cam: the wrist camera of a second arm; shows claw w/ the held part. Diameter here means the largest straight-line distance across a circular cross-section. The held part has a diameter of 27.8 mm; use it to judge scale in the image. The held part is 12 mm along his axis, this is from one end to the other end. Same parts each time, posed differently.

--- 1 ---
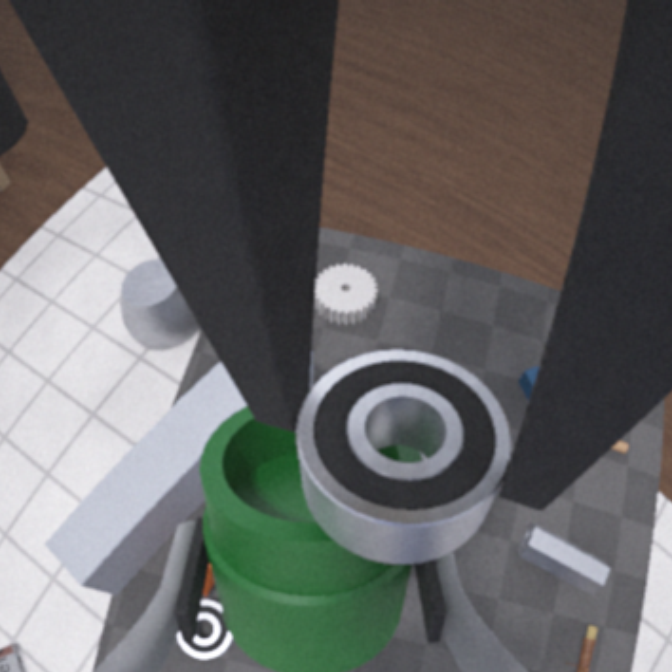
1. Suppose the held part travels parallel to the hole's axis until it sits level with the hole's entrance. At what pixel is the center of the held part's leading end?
(394, 497)

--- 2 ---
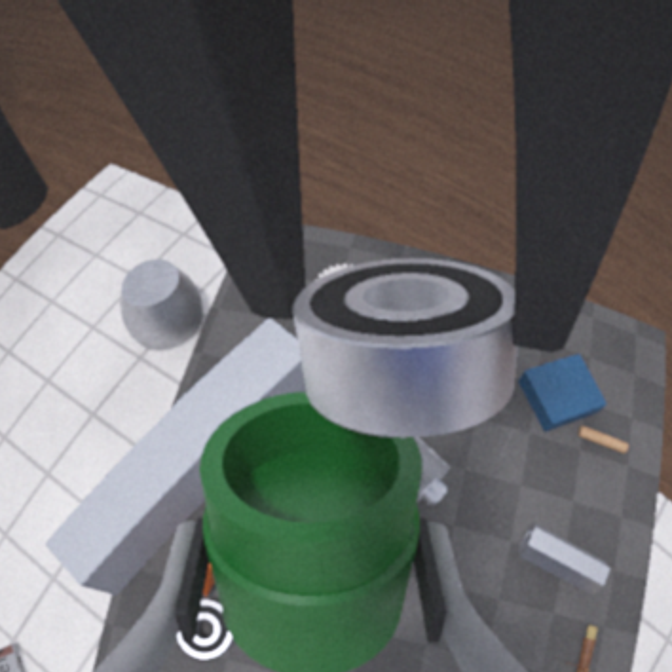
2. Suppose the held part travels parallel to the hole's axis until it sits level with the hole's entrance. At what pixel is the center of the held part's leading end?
(395, 478)

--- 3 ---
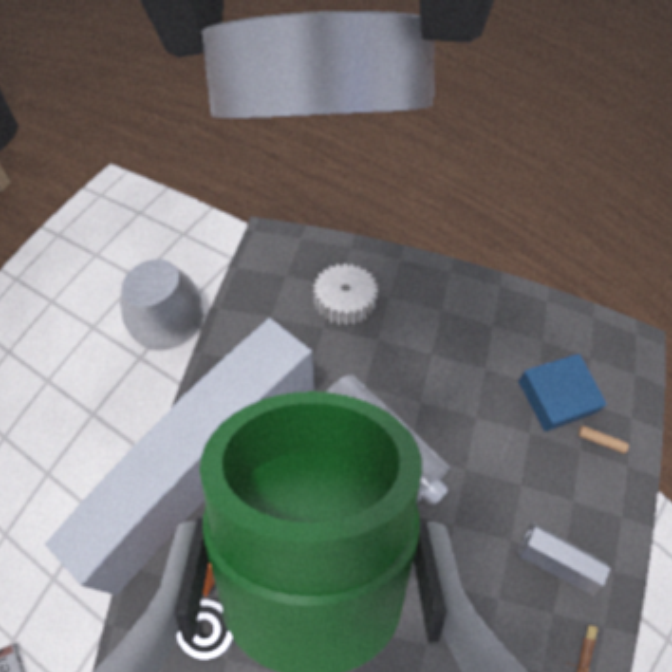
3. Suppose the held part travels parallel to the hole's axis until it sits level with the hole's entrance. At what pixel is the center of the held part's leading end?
(316, 414)

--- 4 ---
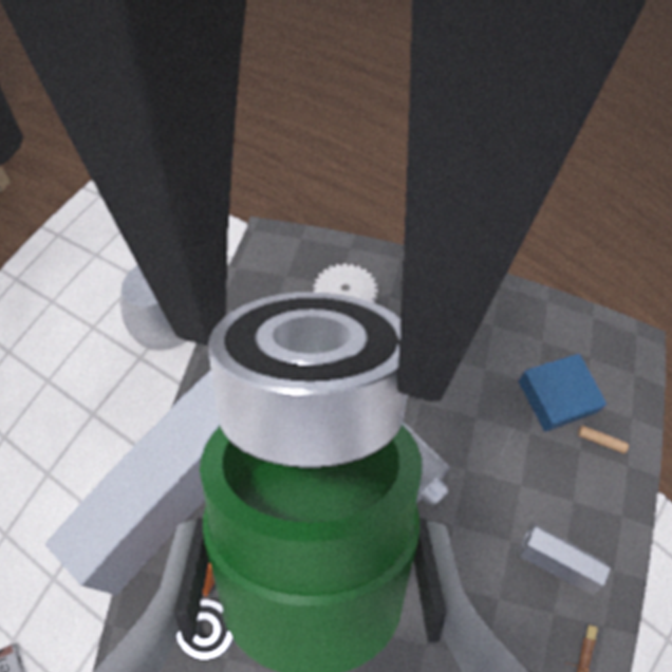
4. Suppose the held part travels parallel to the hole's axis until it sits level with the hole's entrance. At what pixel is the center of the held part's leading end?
(311, 455)

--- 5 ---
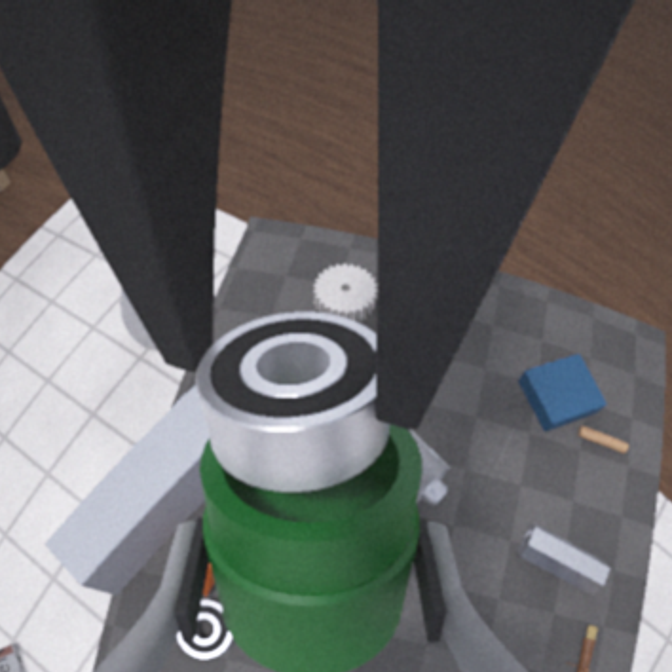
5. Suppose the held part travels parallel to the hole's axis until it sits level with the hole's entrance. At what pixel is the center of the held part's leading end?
(300, 452)

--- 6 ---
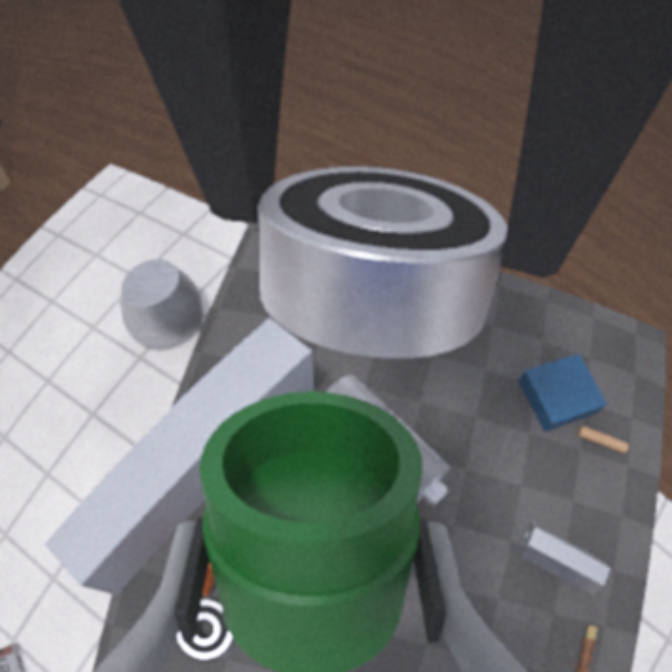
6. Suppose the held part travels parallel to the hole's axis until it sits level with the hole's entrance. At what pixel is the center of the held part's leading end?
(360, 471)

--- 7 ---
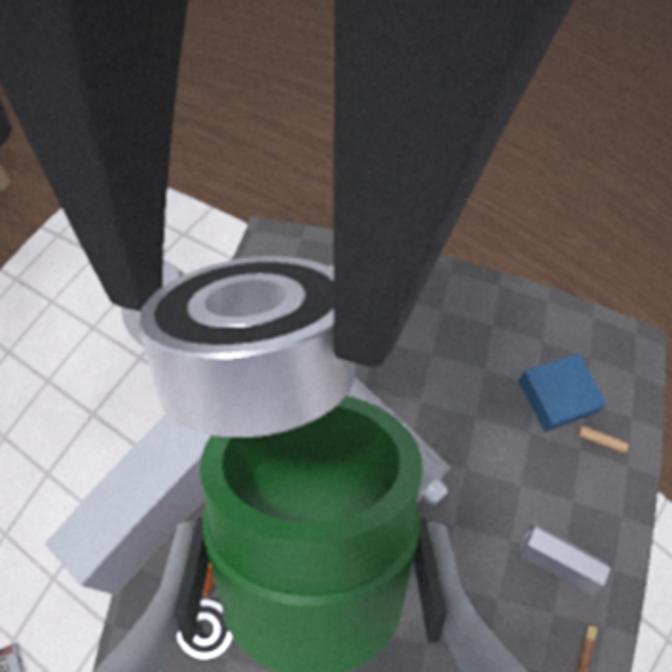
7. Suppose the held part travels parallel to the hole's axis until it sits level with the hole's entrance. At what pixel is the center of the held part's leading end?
(262, 462)

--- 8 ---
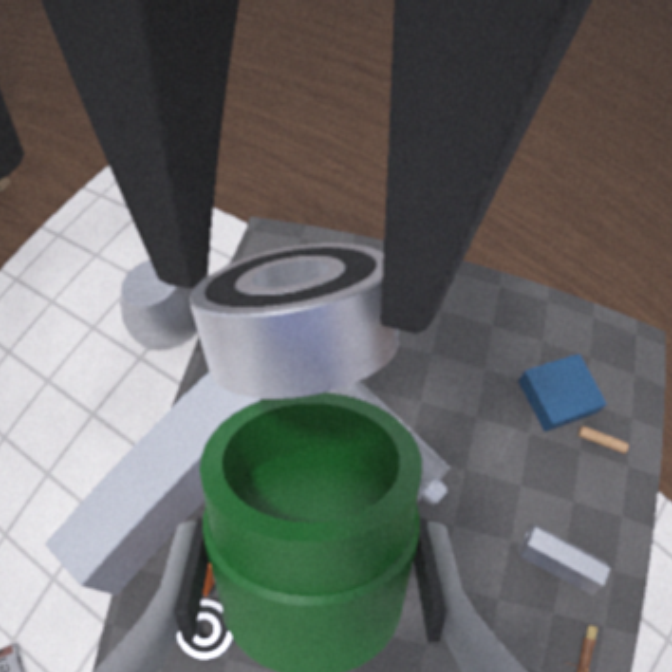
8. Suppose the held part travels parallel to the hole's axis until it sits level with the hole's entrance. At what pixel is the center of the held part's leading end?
(304, 440)
